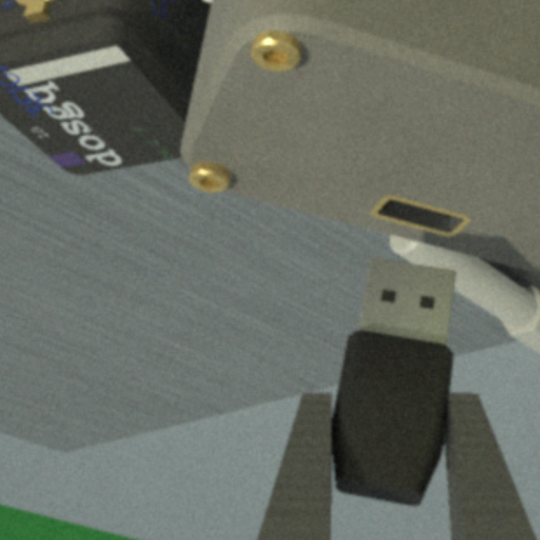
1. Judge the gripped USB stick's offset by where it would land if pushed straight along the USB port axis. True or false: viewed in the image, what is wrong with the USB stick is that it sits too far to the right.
False
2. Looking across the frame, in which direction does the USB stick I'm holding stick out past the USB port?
To the left.
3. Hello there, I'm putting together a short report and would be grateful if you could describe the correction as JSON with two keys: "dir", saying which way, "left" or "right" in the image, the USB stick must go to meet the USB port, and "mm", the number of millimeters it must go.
{"dir": "right", "mm": 1}
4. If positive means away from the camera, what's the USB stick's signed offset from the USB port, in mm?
-5 mm
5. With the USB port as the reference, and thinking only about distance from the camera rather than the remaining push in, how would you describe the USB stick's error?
Closer to the camera than the target
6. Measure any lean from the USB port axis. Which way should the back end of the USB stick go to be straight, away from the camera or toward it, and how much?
Away from the camera, 3 degrees.
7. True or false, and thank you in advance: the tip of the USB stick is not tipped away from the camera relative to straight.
False
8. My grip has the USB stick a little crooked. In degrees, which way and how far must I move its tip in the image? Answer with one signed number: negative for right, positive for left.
6°
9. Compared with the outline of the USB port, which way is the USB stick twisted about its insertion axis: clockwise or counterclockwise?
It's twisted counterclockwise.
